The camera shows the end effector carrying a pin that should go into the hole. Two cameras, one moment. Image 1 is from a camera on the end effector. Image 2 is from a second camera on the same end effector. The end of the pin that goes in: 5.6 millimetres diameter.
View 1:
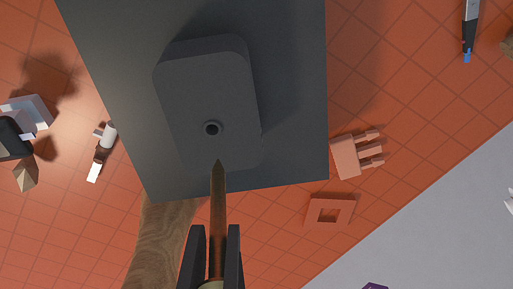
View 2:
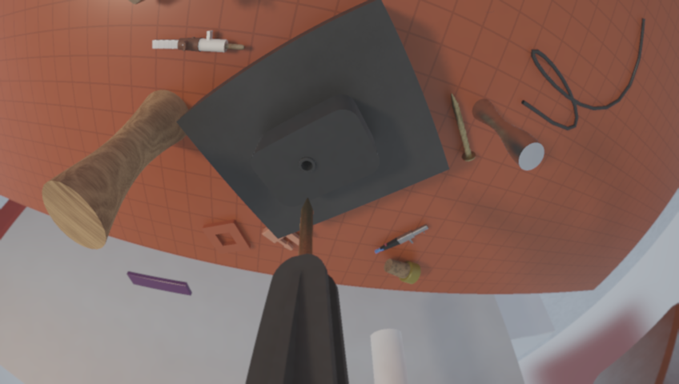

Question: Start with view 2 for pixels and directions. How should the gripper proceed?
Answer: Swing the pin's back end 3 degrees towards the camera, pivoting on its tip. Shift the pin 2.2 mm left and 3.4 mm towards the camera. Then guide it straight in.
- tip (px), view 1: (218, 159)
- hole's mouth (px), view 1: (212, 129)
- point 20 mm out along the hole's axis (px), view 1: (208, 156)
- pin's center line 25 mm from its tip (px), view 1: (218, 202)
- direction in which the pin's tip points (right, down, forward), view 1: [-0.10, -0.58, 0.81]
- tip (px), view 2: (307, 198)
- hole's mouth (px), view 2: (306, 165)
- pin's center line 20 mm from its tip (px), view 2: (306, 229)
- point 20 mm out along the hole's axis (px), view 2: (304, 188)
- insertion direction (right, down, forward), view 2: [-0.03, -0.61, 0.79]
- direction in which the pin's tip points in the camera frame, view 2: [-0.05, -0.65, 0.76]
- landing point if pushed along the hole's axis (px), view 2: (310, 171)
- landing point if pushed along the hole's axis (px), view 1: (220, 129)
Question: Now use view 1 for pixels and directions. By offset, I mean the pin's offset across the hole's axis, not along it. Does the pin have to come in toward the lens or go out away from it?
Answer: out
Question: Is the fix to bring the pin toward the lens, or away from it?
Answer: Away from the lens, 0.9 mm.
